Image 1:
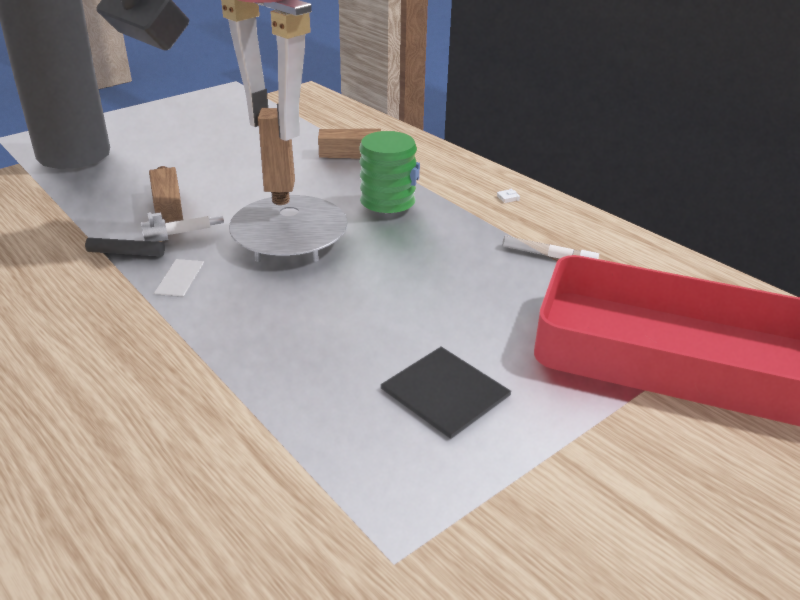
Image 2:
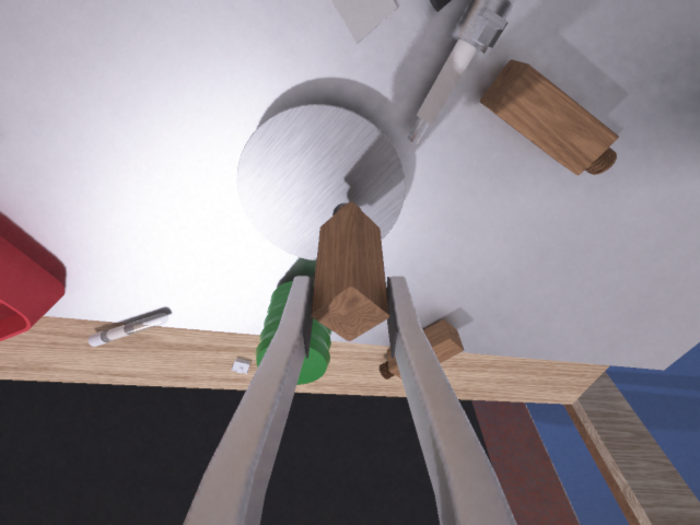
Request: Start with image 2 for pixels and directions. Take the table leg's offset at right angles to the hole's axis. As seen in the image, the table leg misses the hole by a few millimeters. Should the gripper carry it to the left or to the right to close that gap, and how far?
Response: To the left, 3 mm
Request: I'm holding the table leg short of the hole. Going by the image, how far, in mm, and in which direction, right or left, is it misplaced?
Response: 3 mm, right
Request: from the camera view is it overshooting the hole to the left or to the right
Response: to the right
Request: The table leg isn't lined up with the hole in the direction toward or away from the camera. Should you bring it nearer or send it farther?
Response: Farther
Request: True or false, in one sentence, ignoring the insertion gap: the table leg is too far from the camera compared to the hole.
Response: False, it is not too far from the camera.
